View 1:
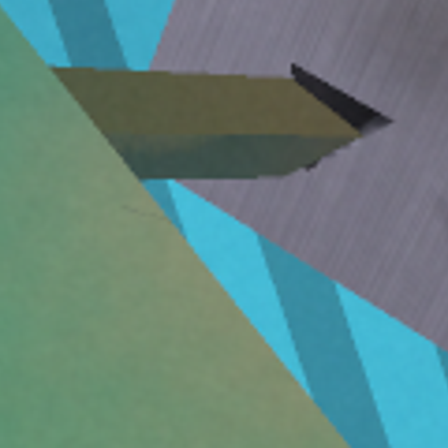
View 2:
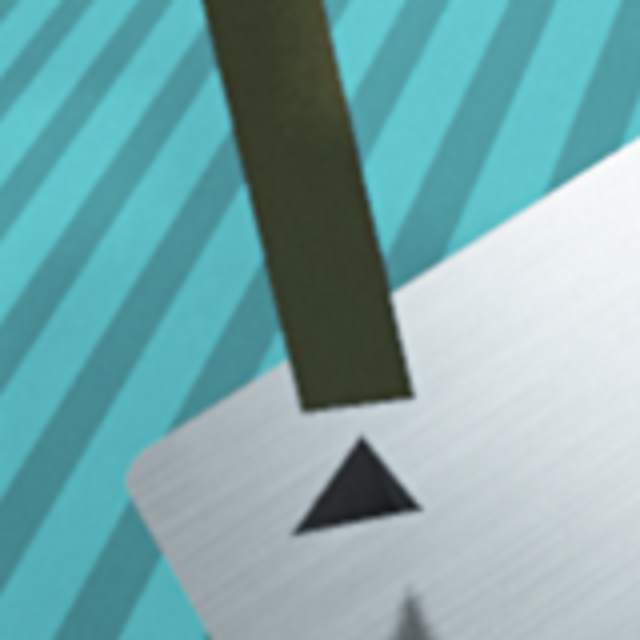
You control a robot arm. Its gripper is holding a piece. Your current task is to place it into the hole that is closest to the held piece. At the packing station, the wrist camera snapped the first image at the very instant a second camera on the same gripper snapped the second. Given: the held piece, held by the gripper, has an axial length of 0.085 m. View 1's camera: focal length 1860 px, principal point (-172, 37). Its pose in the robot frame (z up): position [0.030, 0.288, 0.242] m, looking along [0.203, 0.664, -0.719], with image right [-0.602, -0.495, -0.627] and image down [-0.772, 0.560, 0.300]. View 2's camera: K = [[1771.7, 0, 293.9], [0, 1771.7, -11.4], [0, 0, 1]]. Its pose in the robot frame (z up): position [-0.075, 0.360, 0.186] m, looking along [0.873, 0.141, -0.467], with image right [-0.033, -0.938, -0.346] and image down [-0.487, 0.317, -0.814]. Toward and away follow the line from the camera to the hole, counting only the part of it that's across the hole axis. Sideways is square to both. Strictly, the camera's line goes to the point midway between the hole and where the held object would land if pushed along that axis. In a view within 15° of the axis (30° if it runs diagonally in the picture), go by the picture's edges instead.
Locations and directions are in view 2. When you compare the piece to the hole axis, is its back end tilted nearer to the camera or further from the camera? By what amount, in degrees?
further, 17 degrees
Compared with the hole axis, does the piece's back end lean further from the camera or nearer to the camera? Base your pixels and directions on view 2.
further
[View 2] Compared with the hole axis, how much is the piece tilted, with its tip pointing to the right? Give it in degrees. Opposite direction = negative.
-11
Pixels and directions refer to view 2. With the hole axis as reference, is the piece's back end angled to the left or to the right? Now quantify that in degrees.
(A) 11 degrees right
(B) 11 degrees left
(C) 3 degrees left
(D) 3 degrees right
A
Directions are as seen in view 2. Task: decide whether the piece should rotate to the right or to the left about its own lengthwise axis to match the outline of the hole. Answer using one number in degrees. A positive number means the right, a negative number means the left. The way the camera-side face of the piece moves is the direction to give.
2
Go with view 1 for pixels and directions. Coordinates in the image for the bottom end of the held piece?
(311, 130)
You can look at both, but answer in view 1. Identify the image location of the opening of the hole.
(329, 118)
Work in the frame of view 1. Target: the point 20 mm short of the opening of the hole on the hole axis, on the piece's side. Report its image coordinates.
(233, 192)
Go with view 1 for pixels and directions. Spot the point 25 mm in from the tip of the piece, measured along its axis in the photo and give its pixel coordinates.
(146, 128)
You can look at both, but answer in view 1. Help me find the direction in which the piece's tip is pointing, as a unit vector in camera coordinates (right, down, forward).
[0.73, 0.04, 0.68]
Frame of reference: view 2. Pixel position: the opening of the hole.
(357, 492)
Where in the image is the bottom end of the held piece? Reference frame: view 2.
(364, 392)
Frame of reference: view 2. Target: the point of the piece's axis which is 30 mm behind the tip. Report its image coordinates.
(278, 29)
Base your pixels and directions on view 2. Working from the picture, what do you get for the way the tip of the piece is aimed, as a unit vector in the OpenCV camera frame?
[0.22, 0.96, 0.16]
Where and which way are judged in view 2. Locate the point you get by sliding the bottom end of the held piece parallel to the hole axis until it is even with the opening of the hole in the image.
(403, 478)
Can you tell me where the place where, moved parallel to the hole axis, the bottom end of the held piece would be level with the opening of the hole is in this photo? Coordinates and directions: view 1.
(356, 95)
